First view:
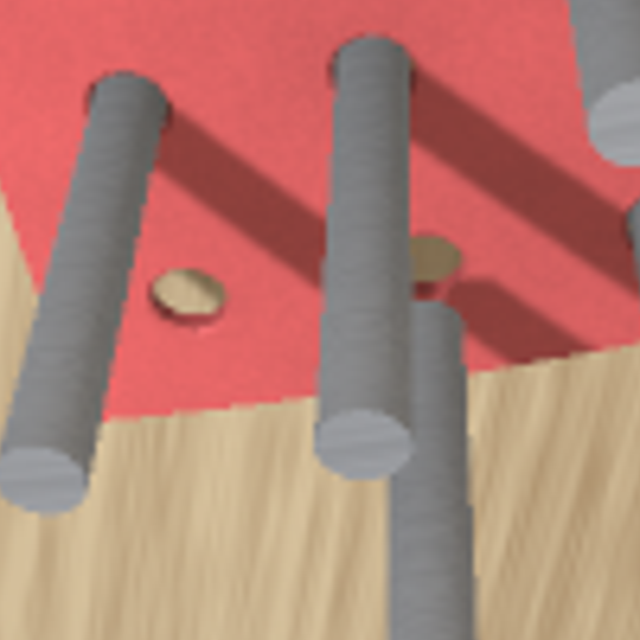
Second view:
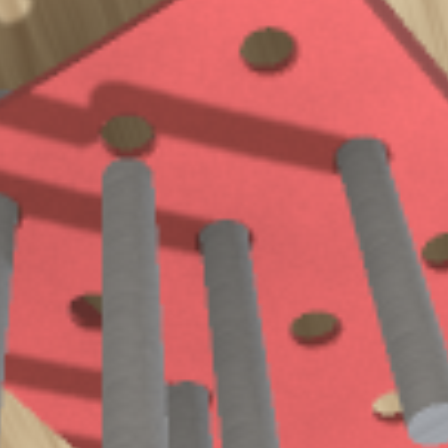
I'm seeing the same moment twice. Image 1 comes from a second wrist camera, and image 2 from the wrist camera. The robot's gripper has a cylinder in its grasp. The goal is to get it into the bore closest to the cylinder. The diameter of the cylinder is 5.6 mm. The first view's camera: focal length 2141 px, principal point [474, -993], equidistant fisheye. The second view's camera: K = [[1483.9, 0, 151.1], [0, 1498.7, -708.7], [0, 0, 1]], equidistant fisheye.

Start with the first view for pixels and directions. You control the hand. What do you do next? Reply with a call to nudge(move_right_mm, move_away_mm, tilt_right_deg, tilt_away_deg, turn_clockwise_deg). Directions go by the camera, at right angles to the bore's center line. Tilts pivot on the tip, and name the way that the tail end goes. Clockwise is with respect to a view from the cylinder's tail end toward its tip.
nudge(0.0, -0.1, 0, 0, 0)
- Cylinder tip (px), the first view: [426, 327]
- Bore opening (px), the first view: [425, 268]
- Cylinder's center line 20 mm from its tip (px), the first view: [429, 491]
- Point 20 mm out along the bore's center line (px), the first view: [428, 420]
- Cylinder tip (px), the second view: [127, 178]
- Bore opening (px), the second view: [127, 139]
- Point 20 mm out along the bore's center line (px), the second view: [130, 243]
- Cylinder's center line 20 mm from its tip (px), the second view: [130, 291]
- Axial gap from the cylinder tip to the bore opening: 8.1 mm
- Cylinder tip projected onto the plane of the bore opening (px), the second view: [126, 138]
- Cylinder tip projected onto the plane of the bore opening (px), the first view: [425, 269]
